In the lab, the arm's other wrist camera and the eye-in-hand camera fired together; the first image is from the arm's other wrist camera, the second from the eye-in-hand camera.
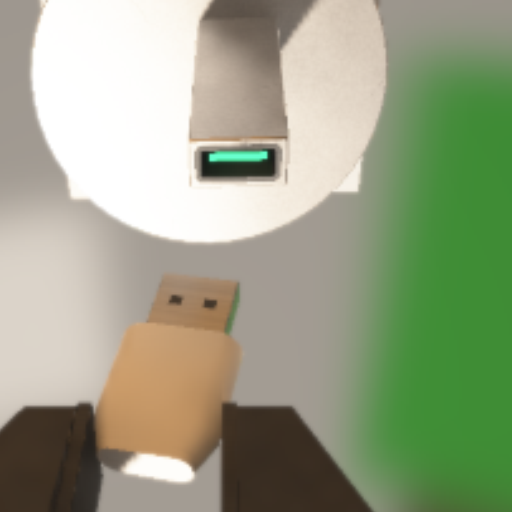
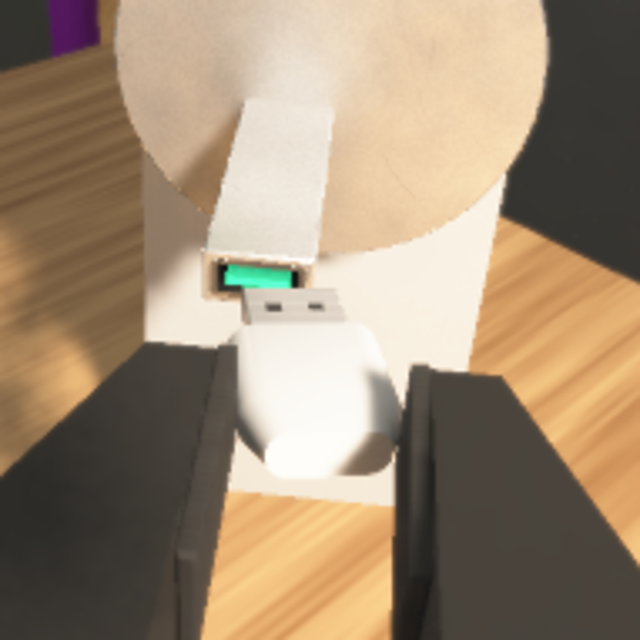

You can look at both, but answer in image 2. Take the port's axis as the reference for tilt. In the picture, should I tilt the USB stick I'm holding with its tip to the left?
No

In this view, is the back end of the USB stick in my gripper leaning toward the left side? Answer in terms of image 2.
No

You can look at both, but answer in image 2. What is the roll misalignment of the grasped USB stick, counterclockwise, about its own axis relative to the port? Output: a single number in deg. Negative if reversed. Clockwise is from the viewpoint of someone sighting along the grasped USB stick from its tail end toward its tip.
0.0

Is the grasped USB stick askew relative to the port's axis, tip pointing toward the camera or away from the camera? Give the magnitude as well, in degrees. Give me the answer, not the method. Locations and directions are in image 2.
9.4 deg away

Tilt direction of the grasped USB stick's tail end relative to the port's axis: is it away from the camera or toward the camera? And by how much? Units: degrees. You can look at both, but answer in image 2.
9.4 deg toward

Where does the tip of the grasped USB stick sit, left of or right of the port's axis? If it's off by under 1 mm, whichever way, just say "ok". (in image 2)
right

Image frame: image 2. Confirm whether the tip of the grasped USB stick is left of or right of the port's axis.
right

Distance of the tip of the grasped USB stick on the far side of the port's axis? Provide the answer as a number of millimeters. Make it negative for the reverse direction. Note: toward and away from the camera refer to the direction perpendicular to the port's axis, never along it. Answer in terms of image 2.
-10.8

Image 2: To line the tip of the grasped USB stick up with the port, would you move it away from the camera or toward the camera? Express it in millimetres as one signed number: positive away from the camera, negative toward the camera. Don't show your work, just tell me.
+10.8
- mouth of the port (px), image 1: (238, 163)
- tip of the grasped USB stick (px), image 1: (202, 286)
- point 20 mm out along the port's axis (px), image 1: (238, 230)
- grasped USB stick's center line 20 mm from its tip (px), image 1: (170, 383)
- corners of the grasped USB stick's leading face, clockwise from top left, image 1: (163, 271), (239, 280), (239, 301), (166, 292)
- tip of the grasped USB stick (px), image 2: (288, 302)
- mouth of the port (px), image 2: (257, 281)
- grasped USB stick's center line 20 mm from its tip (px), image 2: (310, 383)
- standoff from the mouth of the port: 19.6 mm
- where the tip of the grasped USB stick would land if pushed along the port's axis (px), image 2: (300, 224)
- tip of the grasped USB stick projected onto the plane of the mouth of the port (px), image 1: (205, 219)

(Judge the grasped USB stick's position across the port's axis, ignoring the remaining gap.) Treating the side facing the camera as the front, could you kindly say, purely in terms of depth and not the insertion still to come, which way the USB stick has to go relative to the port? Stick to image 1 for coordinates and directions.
Toward the front

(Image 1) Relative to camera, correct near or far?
Near

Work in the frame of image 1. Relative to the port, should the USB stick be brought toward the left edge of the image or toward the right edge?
It should be brought toward the right edge.

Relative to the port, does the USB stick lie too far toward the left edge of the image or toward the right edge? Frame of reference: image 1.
It lies too far toward the left edge.

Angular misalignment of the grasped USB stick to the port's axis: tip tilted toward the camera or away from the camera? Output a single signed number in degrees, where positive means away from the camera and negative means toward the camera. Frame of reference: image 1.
-8.7

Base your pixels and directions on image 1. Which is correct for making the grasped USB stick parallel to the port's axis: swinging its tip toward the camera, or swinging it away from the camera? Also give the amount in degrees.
8.7 deg away
